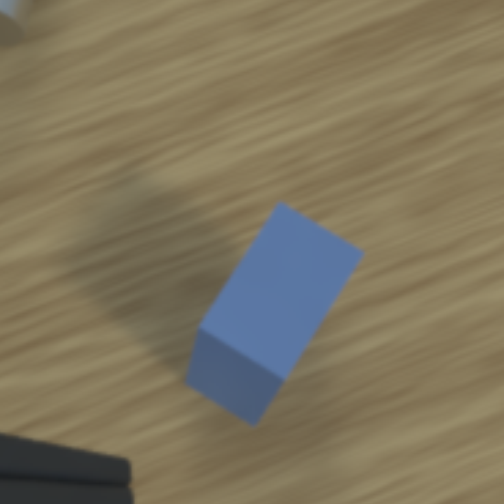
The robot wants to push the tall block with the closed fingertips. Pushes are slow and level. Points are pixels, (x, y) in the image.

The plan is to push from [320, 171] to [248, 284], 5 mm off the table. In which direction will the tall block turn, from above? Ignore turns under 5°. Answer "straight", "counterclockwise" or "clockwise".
counterclockwise
